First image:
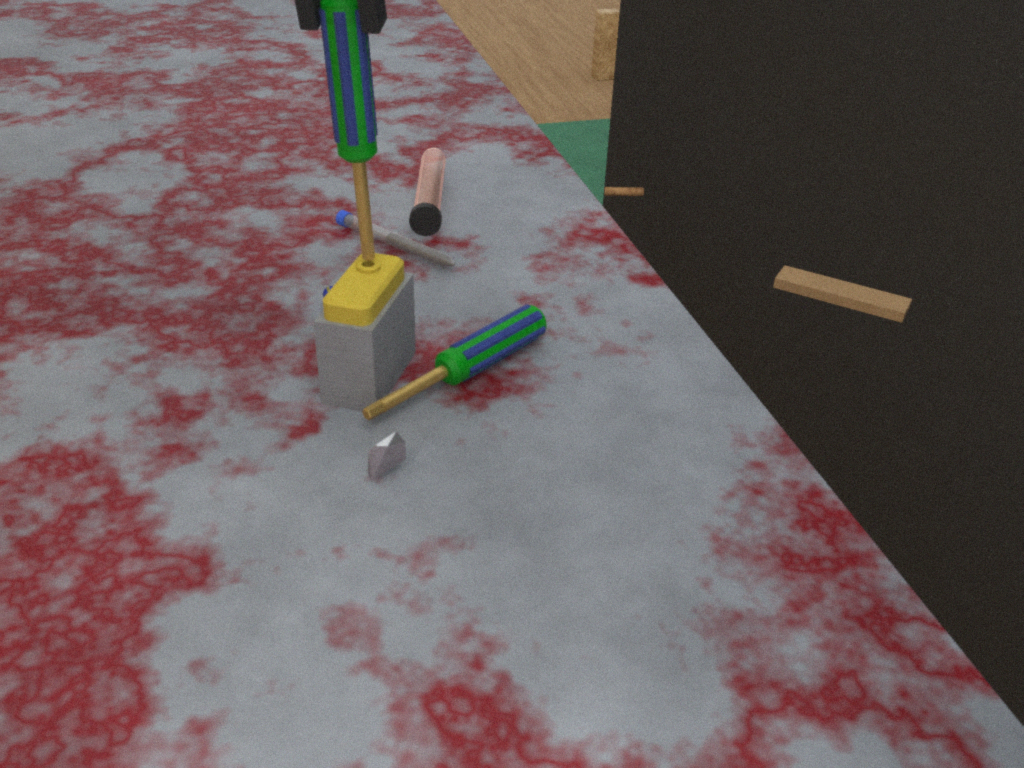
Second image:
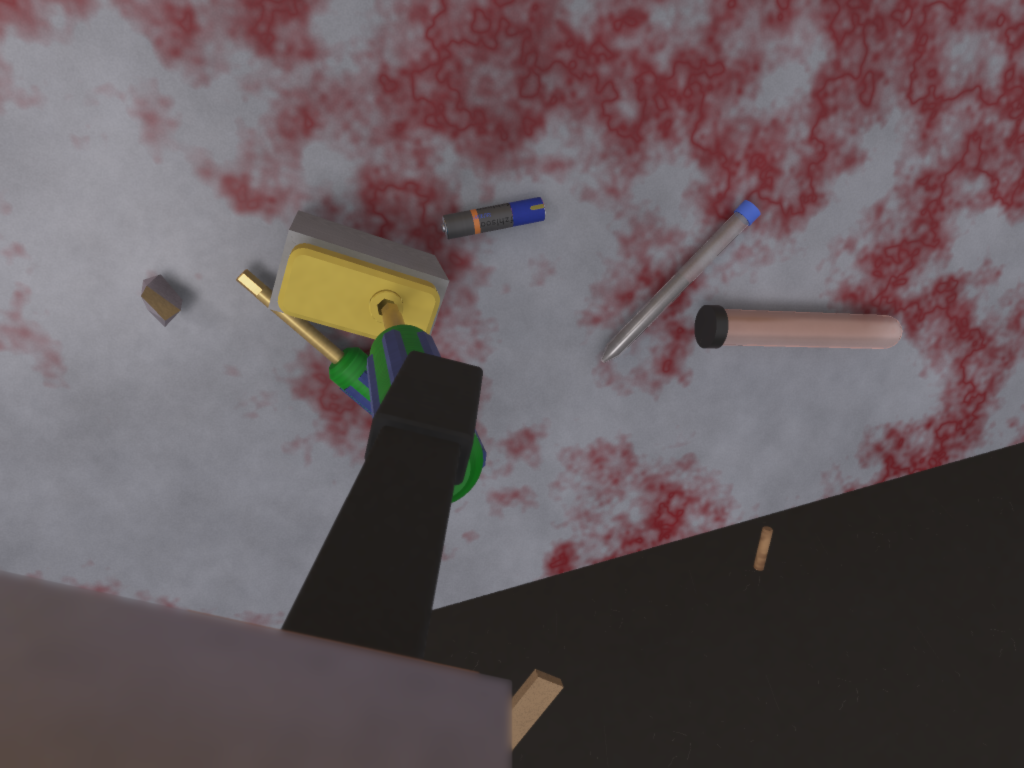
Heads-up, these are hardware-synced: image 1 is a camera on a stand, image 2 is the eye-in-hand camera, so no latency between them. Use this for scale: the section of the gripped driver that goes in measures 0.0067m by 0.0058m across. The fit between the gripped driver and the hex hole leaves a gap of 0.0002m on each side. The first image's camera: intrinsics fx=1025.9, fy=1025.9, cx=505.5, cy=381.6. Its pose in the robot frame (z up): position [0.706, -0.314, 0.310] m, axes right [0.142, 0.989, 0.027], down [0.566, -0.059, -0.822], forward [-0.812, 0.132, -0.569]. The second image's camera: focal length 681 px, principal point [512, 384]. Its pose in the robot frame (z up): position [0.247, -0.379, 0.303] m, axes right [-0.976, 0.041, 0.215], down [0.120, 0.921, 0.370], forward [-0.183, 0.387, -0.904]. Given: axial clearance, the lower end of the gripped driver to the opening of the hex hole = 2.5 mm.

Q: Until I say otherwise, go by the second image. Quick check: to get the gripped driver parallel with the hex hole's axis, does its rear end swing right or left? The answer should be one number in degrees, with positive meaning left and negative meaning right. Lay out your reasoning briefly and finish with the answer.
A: Tip at [390, 311]
50 mm back along its center line: [401, 350]
If it were straight, that would be at [399, 358]
The difference has a component of 3.5 px right
At about 3.5 px/mm, that's 3.5 / 3.5 = 1.0 mm
Its rear end leans asin(1.0 / 50) = 1° that way, so its tip points left
Answer: +1
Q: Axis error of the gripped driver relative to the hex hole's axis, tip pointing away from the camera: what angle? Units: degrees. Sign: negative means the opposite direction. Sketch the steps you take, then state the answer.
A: Tip at [390, 311]
50 mm back along its center line: [401, 350]
If it were straight, that would be at [399, 358]
The difference has a component of 6.9 px closer to the camera
At about 3.27 px/mm, that's 6.9 / 3.27 = 2.1 mm
Its rear end leans asin(2.1 / 50) = 2° that way, so its tip points farther from the camera
Answer: +2
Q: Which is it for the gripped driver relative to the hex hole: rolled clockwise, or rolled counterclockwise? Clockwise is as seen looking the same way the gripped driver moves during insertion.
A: counterclockwise
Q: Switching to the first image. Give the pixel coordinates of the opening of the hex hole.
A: [368, 264]
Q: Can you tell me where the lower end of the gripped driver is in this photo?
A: [368, 258]
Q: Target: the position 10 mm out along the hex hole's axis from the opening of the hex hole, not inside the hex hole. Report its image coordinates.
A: [367, 246]
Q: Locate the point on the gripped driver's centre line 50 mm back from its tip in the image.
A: [359, 164]
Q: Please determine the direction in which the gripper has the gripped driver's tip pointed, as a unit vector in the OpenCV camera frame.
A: [0.02, 0.83, 0.56]
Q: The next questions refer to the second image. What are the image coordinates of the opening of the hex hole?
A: [386, 308]
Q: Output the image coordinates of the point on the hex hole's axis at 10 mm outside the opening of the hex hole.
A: [387, 315]
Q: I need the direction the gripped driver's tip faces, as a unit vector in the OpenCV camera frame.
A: [-0.23, -0.33, 0.92]
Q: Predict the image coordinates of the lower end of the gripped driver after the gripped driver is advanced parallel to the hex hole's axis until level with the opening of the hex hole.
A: [390, 309]
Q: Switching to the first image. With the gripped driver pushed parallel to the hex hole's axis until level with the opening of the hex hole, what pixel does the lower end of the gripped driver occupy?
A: [369, 262]
